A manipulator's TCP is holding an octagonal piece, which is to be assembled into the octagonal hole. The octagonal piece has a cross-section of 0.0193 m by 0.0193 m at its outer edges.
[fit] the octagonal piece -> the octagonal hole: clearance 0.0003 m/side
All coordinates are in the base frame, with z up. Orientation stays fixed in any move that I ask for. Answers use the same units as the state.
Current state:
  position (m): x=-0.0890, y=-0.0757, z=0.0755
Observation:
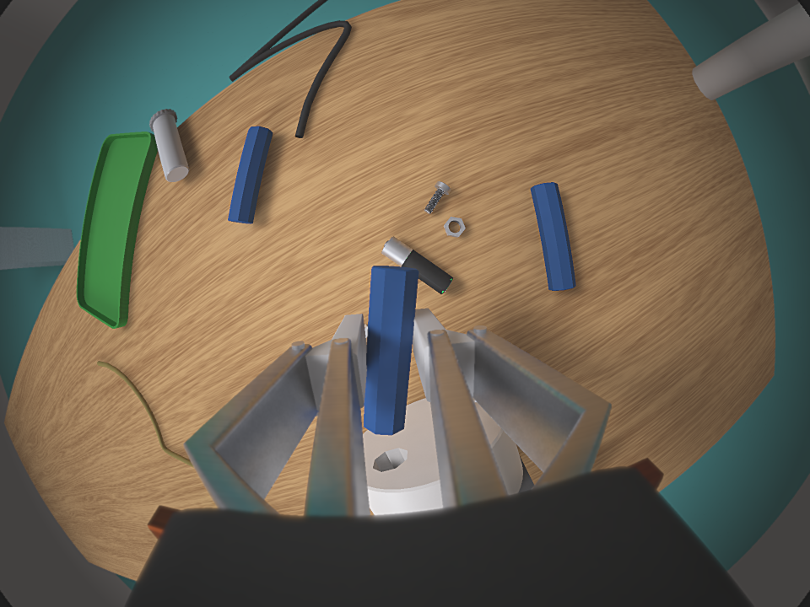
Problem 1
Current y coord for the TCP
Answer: -0.0757 m
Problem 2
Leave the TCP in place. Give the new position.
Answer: x=-0.0890, y=-0.0757, z=0.0755
